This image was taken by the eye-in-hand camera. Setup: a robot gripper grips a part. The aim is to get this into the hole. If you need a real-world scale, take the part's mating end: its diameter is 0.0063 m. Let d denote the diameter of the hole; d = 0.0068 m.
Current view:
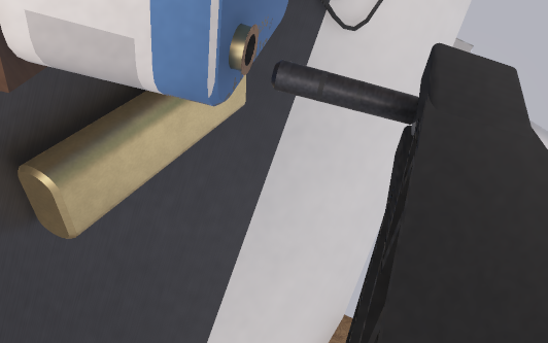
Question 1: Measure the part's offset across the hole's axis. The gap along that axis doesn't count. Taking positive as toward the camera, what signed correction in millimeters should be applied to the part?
-5 mm

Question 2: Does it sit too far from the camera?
No.

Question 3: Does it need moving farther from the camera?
Yes.

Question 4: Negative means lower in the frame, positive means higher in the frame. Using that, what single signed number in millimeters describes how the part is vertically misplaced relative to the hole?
-3 mm

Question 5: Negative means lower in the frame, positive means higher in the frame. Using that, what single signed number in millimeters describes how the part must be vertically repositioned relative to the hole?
+3 mm

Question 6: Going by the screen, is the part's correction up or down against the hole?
The correction is up on the screen.
